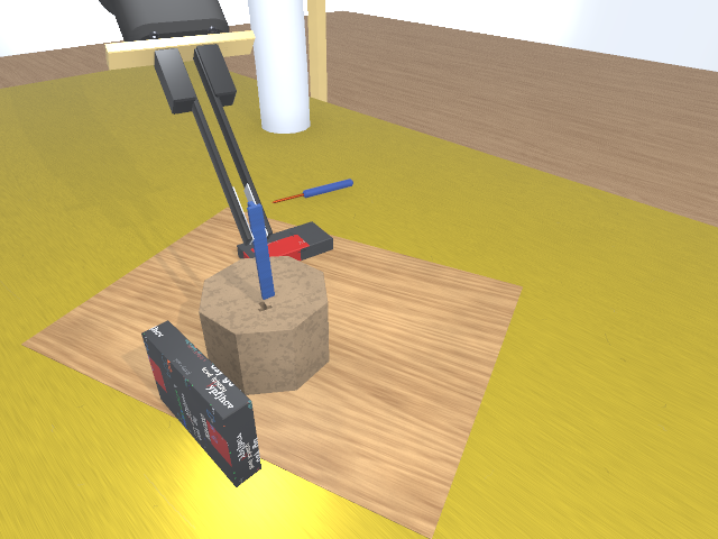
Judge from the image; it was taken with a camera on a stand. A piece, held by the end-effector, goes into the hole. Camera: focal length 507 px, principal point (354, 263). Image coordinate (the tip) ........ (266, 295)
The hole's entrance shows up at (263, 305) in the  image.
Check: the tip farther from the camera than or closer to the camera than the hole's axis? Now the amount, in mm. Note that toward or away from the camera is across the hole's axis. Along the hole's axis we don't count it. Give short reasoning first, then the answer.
Tip at (266, 295), hole at (263, 305)
Gap along the axis ≈ 7.3 mm
Pushed straight in, it lands at (267, 304)
Its miss has a component of 1.1 px farther from the camera
Scale that way ≈ 0.99 px/mm
Offset = 1.1 / 0.99 = 1.1 mm
Answer: farther, 1.1 mm

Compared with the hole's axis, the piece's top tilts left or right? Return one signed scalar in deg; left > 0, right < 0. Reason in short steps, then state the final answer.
Tip at (266, 295)
50 mm back along its center line: (255, 226)
If it were straight, that would be at (259, 225)
The difference has a component of 3.7 px left
At about 1.8 px/mm, that's 3.7 / 1.8 = 2.1 mm
Its top leans asin(2.1 / 50) = 2° that way, so its tip points right
Answer: 2
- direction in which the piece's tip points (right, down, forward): [0.02, 0.81, 0.58]
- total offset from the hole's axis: 2.9 mm
